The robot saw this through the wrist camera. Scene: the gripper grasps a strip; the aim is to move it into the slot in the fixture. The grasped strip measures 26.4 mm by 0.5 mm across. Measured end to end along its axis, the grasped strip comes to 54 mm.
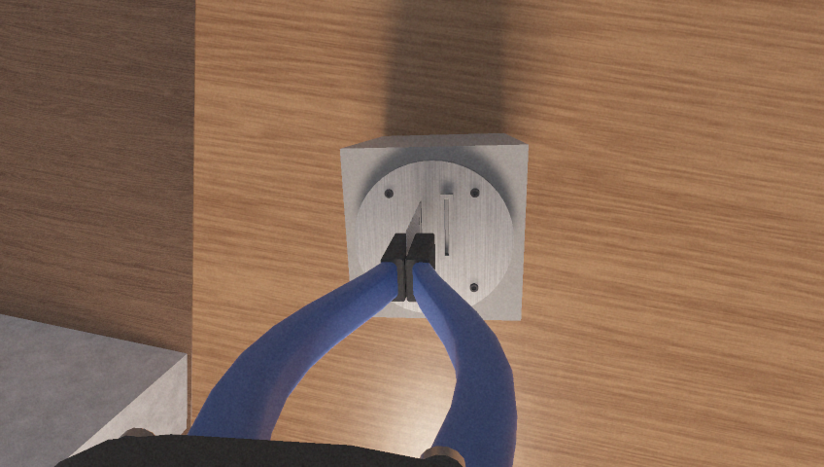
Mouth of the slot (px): (446, 227)
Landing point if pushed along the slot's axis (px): (421, 227)
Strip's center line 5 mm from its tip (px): (420, 230)
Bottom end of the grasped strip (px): (421, 227)
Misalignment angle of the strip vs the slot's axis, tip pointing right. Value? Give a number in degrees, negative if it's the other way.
0
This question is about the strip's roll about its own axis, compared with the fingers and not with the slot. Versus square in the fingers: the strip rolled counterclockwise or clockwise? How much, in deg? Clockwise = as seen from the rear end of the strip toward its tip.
0 degrees
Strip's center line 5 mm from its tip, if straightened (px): (420, 230)
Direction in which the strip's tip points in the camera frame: [0.11, -0.27, 0.96]
